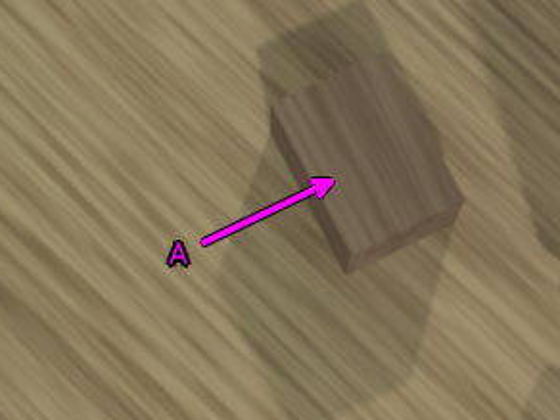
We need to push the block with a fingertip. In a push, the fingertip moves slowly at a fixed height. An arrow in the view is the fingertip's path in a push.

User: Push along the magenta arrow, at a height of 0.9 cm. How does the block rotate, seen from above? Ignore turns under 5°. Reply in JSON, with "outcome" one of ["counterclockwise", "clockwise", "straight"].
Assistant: {"outcome": "straight"}

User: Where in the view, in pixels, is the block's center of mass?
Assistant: (364, 165)

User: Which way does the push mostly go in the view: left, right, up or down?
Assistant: right

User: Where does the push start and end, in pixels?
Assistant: From (203, 242) to (329, 181)
